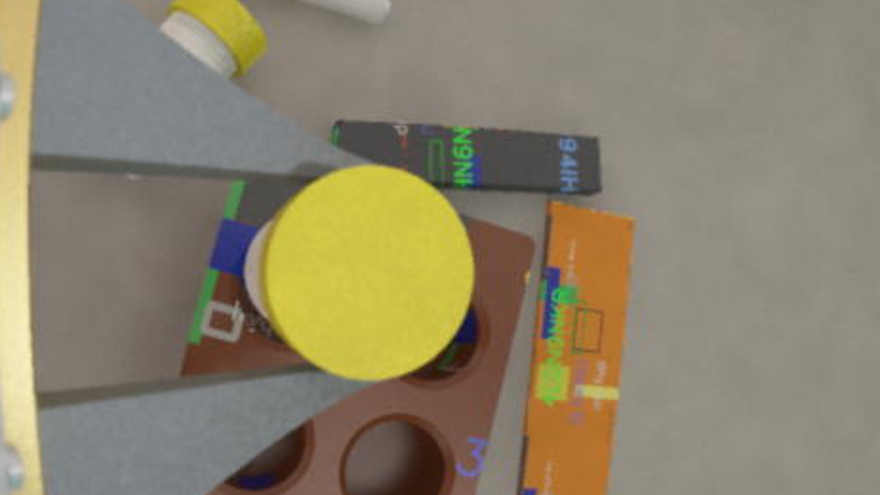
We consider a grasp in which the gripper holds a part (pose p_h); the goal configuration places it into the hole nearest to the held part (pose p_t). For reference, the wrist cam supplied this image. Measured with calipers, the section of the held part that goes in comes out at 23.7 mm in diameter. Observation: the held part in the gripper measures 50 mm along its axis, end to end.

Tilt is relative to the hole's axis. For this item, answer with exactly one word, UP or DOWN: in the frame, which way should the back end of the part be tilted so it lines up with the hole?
UP
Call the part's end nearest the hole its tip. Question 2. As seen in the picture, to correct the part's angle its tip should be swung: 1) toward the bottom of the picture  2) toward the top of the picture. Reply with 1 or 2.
1
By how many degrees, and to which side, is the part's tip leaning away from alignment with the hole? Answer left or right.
3.2 degrees, left
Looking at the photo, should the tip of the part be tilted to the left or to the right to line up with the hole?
To the right.
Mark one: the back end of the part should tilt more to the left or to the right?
left
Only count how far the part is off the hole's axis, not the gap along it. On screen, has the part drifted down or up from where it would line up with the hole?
Up
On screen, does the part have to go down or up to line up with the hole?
Down
